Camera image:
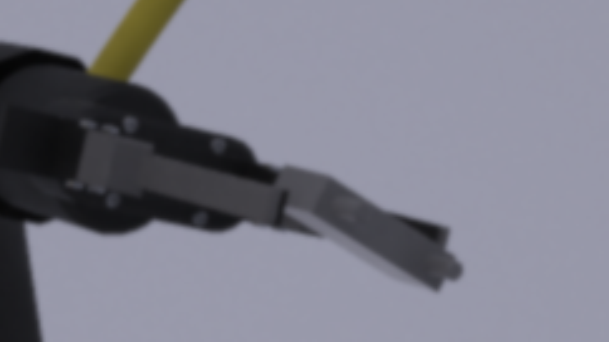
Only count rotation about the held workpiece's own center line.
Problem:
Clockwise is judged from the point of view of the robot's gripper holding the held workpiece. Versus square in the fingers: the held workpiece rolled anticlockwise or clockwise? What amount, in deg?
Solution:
anticlockwise, 16°
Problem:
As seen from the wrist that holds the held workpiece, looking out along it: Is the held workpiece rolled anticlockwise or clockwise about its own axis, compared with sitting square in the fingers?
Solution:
anticlockwise
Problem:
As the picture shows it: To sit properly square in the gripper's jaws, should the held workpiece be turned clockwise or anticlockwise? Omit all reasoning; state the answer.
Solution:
anticlockwise
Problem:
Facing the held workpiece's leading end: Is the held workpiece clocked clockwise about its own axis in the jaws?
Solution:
yes
